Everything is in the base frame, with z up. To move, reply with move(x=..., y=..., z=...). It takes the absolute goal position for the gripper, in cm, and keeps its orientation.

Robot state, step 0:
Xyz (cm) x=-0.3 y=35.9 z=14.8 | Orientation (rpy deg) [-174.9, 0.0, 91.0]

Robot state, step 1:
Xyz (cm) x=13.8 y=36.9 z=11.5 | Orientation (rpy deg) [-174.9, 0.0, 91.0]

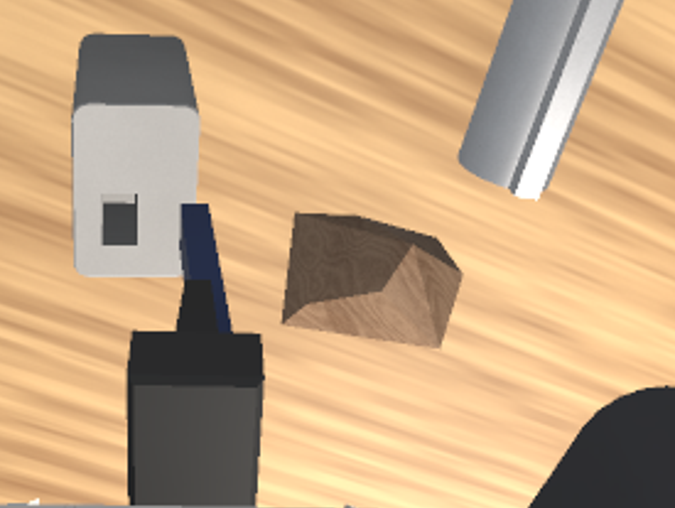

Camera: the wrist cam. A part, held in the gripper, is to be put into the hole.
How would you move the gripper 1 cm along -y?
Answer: move(x=13.8, y=35.9, z=11.5)
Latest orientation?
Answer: [-174.9, 0.0, 91.0]
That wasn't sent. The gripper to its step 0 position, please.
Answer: move(x=-0.3, y=35.9, z=14.8)
